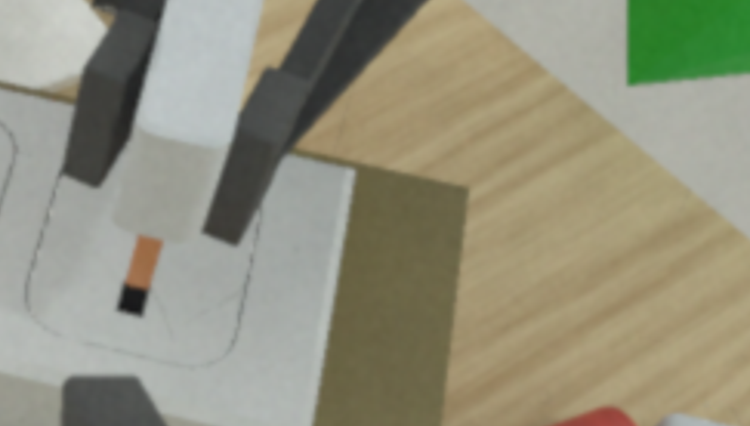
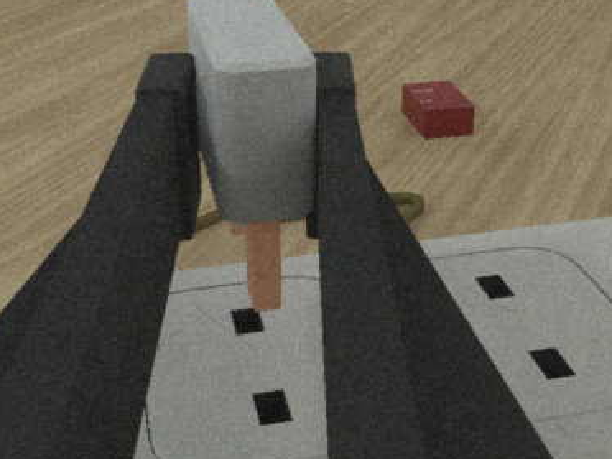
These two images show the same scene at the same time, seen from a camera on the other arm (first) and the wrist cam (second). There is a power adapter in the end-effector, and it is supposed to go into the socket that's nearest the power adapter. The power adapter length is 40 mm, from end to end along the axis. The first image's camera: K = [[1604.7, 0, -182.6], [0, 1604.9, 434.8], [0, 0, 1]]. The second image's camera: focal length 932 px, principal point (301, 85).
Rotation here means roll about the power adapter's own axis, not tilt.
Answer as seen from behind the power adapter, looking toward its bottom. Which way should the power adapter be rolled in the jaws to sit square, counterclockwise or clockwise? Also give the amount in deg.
Clockwise, 12°

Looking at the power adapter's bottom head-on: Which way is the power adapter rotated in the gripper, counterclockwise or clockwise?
Clockwise
